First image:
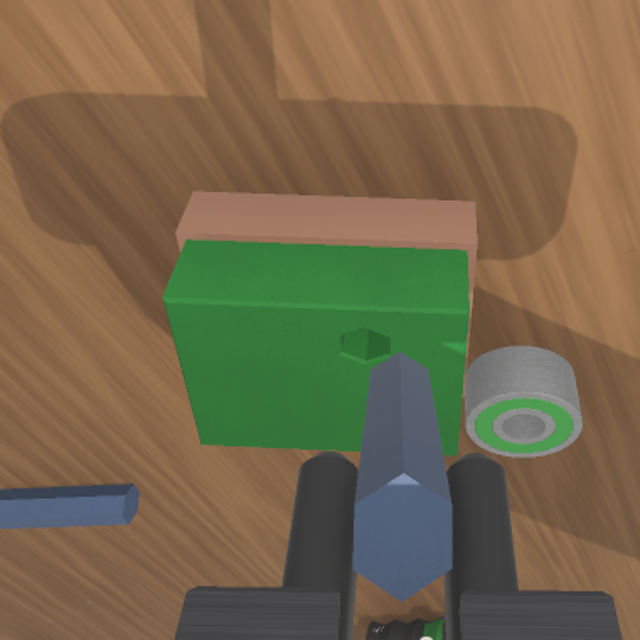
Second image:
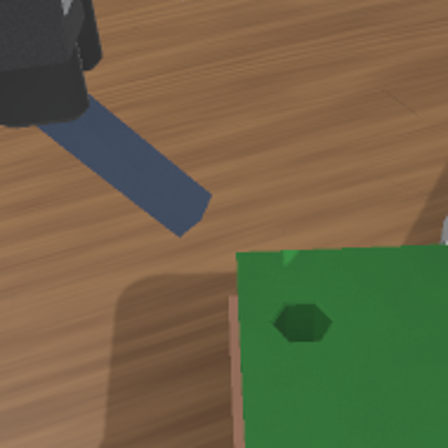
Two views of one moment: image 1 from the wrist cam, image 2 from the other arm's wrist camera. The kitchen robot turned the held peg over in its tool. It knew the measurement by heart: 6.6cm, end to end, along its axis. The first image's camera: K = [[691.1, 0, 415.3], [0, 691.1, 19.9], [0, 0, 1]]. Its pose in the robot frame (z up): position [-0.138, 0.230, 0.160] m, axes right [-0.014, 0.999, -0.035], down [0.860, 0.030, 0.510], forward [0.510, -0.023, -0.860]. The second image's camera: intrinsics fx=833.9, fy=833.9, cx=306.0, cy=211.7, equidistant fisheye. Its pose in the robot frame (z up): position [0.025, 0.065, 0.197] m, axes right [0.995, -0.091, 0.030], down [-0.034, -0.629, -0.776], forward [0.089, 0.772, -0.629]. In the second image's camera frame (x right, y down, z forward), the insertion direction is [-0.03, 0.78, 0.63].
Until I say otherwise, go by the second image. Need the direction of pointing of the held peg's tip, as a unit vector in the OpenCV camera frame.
[0.66, 0.57, 0.48]

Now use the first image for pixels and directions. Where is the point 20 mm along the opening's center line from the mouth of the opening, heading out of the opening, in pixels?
[357, 417]

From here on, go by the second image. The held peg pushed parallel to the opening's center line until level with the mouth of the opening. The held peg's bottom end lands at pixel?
[197, 294]

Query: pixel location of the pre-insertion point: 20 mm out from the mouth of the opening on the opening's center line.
[305, 264]

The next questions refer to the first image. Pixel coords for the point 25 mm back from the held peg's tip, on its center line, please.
[400, 426]

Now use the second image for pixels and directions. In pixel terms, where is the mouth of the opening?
[303, 320]

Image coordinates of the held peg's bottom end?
[191, 212]

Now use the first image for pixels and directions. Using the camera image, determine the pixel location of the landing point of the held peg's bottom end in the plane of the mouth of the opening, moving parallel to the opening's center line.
[405, 283]

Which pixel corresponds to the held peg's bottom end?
[399, 387]

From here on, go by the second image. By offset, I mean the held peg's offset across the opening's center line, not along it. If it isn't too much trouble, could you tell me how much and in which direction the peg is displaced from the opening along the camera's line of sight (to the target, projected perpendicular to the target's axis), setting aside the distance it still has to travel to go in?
11 mm away from the camera

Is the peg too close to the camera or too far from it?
Too far

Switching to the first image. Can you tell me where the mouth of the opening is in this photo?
[364, 346]

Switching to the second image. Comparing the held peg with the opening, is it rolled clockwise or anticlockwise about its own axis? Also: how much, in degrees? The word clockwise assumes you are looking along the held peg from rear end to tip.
0°

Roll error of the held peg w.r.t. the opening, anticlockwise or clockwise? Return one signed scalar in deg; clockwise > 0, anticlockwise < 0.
0

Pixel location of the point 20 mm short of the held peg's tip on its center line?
[130, 165]

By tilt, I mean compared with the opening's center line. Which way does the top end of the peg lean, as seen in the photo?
Left

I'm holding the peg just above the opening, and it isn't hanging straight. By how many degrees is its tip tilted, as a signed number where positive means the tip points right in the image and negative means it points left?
43°
